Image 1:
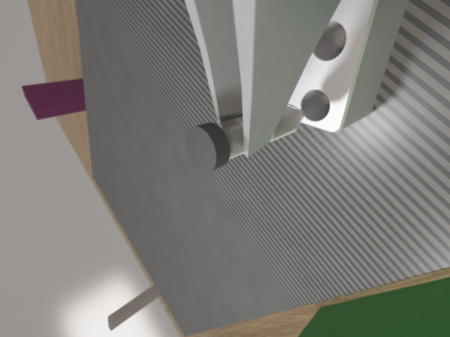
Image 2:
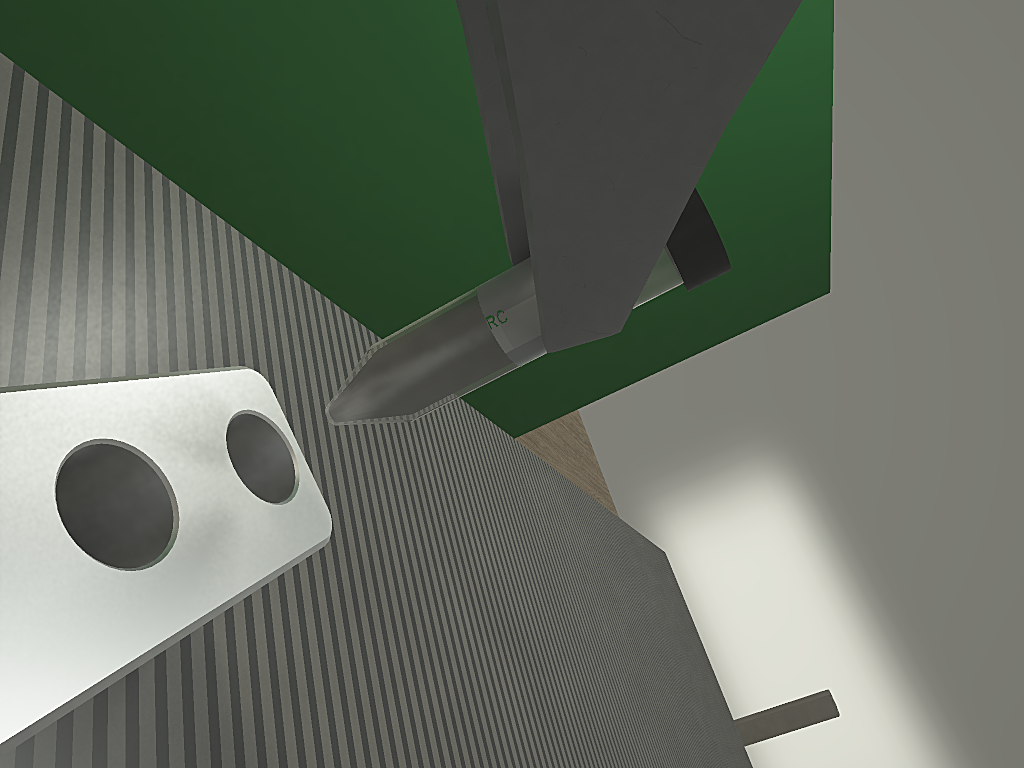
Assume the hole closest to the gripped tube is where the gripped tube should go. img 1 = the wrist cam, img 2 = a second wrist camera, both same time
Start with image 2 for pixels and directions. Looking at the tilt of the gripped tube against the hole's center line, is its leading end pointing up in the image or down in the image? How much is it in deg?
1 degree down

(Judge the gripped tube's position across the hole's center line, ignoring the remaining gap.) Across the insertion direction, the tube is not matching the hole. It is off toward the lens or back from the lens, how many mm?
Back from the lens, 1.7 mm.

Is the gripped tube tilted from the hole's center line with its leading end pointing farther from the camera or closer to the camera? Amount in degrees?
2 degrees farther

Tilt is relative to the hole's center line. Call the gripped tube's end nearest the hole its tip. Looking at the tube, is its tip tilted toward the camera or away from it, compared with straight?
away
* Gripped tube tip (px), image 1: (301, 113)
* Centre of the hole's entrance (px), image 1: (314, 105)
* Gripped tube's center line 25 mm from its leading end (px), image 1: (282, 120)
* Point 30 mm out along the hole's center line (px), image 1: (293, 113)
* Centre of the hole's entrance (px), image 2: (264, 456)
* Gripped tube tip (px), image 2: (331, 415)
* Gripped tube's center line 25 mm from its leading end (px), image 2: (414, 371)
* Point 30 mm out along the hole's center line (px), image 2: (362, 407)
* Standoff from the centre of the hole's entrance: 20.9 mm
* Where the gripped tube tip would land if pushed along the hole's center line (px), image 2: (265, 449)
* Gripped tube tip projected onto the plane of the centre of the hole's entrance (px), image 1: (316, 108)

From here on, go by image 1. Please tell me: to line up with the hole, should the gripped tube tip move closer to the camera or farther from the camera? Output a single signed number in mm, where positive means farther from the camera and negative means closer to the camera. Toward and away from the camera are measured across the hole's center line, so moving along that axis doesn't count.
+0.6
